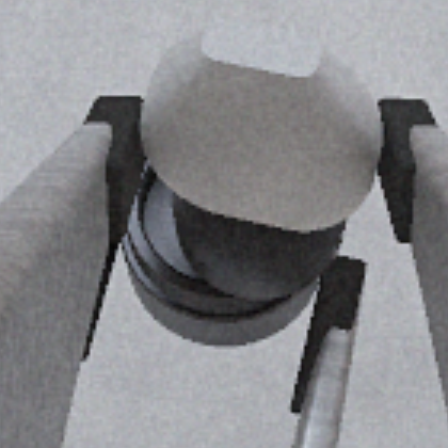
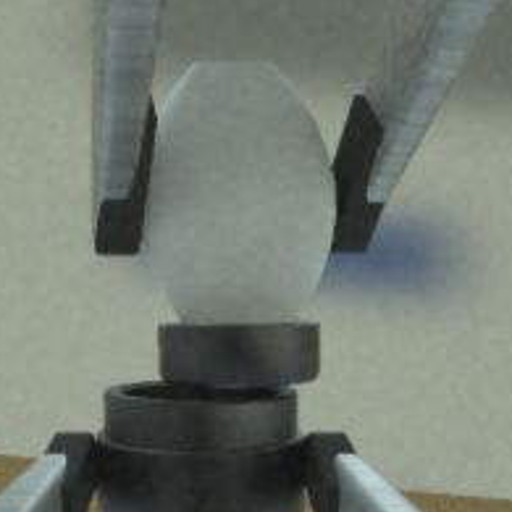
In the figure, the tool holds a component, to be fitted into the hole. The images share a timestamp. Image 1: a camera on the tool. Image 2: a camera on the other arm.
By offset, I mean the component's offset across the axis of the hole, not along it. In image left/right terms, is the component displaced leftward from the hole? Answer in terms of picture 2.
No
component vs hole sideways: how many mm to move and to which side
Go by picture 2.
6.8 mm, left
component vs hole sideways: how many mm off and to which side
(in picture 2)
6.8 mm, right
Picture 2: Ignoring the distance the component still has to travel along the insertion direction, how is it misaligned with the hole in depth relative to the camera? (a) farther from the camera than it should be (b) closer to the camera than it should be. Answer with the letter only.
b
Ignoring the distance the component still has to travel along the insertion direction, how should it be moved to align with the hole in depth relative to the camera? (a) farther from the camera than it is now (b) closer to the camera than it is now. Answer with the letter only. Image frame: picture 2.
a
